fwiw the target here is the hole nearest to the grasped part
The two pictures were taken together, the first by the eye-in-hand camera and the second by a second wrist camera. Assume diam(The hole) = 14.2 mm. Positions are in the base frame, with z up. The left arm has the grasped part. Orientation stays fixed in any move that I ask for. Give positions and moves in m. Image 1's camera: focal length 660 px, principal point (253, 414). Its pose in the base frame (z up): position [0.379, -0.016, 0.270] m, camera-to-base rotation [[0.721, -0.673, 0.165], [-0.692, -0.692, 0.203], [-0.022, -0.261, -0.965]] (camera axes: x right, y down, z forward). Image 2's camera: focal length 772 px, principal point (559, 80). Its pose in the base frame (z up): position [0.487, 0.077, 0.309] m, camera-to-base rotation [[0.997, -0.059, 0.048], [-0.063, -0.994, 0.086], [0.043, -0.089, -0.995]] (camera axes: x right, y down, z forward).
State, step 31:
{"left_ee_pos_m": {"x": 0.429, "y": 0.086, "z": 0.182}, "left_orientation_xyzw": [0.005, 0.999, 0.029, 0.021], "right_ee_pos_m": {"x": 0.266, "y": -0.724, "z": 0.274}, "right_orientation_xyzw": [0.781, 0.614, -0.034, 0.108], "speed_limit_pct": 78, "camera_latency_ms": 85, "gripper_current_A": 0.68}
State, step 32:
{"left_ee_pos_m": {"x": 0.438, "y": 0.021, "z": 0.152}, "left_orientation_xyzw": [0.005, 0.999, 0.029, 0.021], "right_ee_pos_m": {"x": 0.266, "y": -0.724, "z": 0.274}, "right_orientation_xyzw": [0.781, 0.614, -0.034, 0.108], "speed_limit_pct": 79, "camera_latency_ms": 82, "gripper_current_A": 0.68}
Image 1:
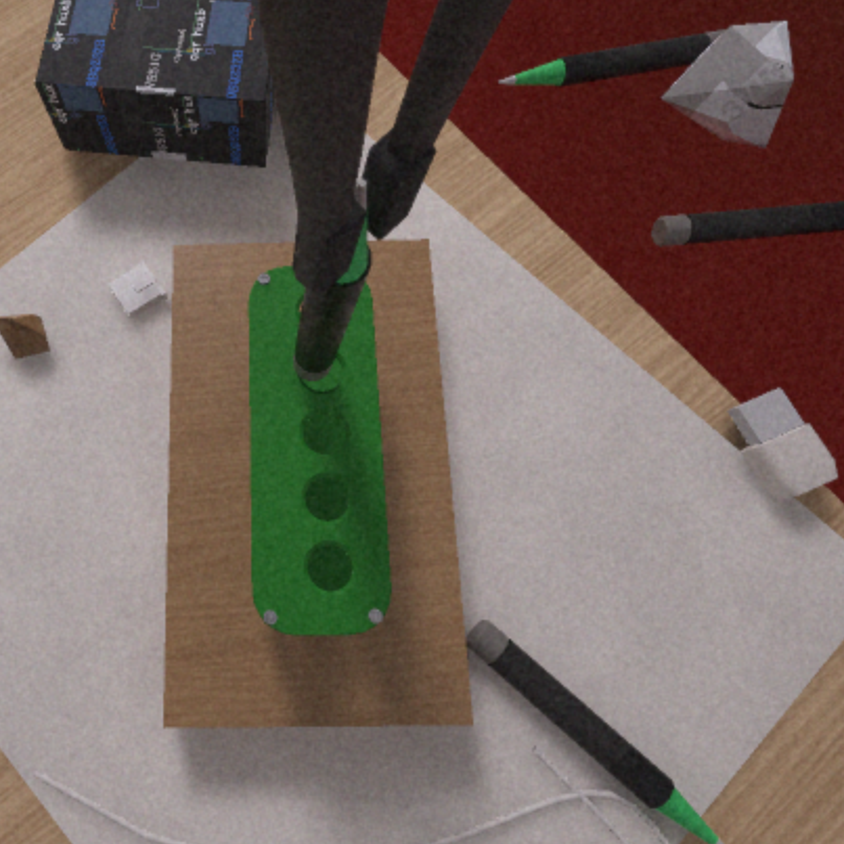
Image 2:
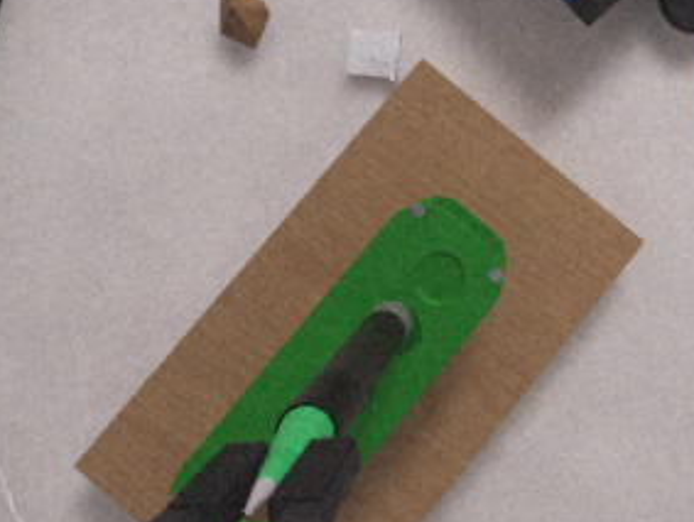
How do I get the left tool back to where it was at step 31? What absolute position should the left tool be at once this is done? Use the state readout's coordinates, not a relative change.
{"x": 0.429, "y": 0.086, "z": 0.182}

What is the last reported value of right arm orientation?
[0.781, 0.614, -0.034, 0.108]
